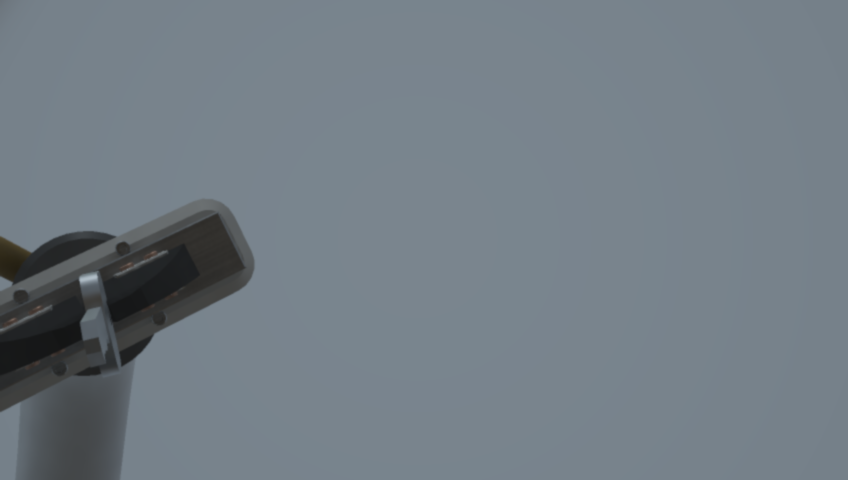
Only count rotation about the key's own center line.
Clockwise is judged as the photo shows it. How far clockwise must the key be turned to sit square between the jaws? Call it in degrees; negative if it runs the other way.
-13.6
